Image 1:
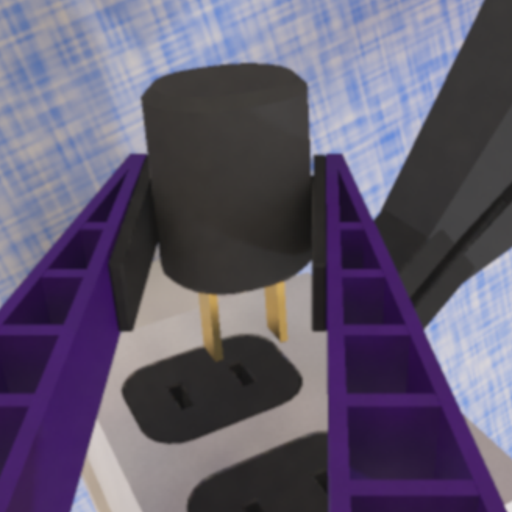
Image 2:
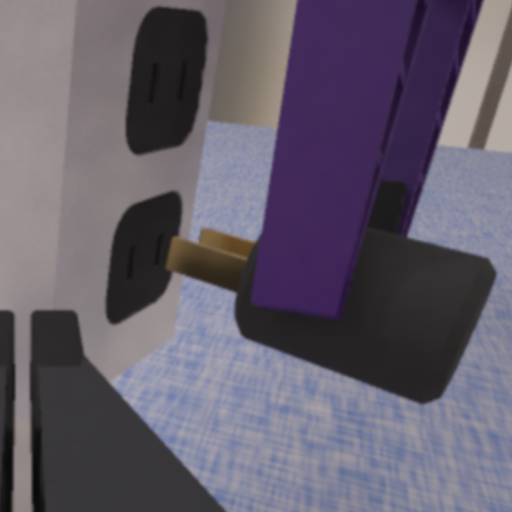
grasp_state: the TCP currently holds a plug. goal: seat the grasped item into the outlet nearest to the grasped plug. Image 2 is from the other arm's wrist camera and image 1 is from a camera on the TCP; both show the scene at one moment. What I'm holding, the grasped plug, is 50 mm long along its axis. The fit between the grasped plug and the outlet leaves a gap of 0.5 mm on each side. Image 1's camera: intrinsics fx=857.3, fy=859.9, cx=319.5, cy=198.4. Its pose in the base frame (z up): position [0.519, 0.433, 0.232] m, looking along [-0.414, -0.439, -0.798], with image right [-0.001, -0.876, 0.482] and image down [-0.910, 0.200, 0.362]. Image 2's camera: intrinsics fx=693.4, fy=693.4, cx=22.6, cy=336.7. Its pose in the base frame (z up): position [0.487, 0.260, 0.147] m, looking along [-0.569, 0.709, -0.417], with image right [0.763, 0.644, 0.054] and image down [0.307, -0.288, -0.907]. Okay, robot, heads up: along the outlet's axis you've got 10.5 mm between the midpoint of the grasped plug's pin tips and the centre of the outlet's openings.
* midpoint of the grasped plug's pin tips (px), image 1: (245, 344)
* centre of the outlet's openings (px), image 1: (212, 383)
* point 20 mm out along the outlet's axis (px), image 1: (200, 295)
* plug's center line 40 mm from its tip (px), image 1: (229, 137)
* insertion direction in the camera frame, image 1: [0.05, 0.90, 0.44]
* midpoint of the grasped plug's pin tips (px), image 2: (184, 247)
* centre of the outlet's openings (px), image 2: (146, 256)
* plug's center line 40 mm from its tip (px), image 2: (401, 314)
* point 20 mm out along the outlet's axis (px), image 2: (236, 279)
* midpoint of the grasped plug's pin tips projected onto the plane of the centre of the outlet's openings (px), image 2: (137, 235)
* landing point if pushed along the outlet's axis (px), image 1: (251, 390)

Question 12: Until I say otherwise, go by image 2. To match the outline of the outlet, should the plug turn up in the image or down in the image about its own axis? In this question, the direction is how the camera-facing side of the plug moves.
down

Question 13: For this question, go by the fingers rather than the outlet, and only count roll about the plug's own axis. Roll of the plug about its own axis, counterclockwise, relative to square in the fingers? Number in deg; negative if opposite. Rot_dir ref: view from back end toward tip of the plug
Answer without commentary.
26.3

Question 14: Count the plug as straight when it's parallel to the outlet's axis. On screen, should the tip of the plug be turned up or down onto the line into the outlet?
down

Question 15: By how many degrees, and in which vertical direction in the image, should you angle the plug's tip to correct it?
3.7° down

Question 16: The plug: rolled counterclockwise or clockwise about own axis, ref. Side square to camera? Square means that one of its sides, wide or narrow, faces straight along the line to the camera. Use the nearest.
counterclockwise

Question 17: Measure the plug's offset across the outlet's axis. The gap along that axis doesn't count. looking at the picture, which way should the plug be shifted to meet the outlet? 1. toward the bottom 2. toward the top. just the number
1

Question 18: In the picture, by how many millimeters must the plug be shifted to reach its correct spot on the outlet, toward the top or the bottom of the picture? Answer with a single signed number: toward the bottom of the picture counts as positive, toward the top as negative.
+3.7 mm

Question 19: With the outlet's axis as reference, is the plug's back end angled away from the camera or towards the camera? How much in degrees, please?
towards, 1.7 degrees

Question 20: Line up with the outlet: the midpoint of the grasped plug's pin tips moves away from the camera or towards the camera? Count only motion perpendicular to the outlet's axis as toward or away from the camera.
away

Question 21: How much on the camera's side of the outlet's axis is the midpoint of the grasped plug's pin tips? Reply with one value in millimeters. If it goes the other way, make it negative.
7.1
